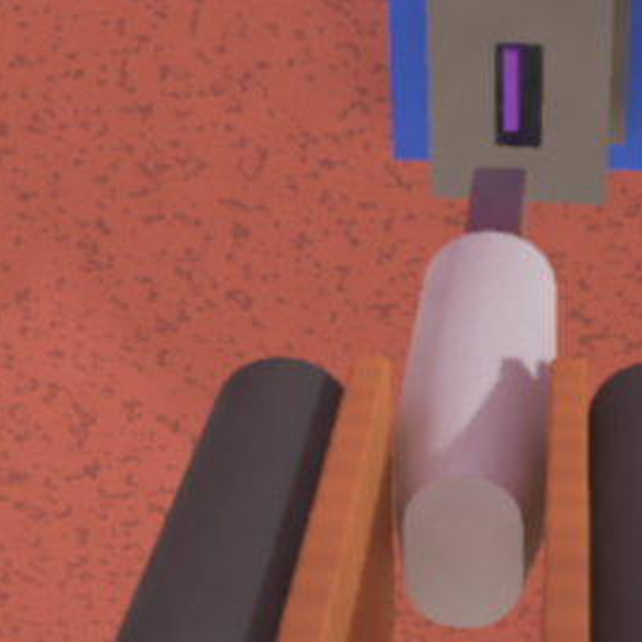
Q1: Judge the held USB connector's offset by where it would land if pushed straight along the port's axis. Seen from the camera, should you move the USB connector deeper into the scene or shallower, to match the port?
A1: Shallower
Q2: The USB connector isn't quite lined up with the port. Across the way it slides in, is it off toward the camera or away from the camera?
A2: away
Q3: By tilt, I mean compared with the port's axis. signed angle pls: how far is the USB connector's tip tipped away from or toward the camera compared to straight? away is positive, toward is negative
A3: +8.3°
